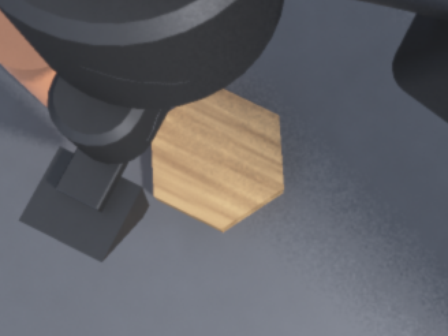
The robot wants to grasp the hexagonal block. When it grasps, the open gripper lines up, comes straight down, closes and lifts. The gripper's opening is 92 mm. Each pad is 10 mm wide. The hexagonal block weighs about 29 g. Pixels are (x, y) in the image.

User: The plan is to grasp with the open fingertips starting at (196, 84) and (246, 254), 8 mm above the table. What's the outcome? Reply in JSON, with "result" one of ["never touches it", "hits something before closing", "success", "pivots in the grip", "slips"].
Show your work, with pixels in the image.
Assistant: Way in: clear.
The fingers overlap it by 6 mm from their tips.
Width at the pads: 70 mm
Once gripped, the pads press on it about 15° from head-on.
Weight: about 29 g
Center of mass: (217, 158), 0 mm horizontally from the middle of where it's gripped
The pads can hold that.
Answer: {"result": "success"}
